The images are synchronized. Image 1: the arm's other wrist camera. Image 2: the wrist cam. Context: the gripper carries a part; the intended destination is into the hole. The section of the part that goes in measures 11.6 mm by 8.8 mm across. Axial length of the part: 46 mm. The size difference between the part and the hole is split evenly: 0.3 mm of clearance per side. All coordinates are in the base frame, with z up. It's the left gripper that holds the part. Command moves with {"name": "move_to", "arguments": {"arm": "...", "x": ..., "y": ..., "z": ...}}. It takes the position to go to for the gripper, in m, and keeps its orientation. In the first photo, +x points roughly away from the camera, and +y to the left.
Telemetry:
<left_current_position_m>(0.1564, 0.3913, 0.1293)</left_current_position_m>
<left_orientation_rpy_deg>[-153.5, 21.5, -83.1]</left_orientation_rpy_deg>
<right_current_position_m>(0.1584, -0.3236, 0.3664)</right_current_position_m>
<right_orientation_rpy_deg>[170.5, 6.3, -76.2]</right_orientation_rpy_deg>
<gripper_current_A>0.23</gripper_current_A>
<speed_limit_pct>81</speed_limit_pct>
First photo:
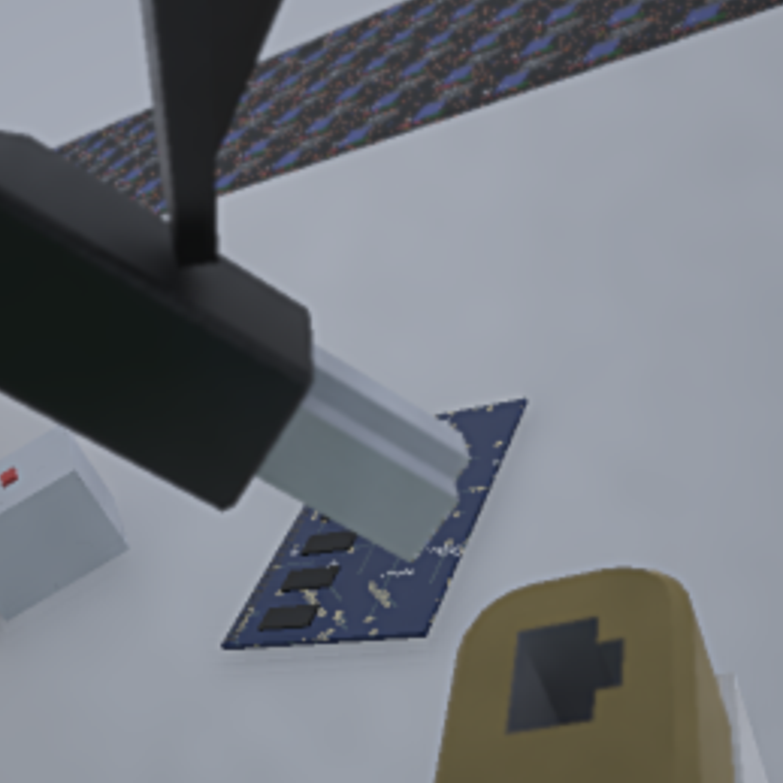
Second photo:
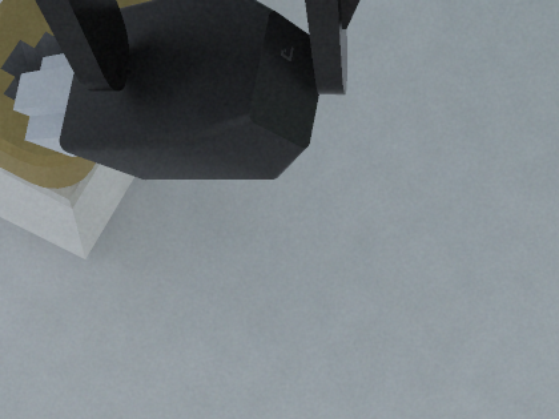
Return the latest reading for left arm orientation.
[-153.5, 21.5, -83.1]
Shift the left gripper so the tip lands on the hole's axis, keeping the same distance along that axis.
{"name": "move_to", "arguments": {"arm": "left", "x": 0.1470, "y": 0.3877, "z": 0.1293}}
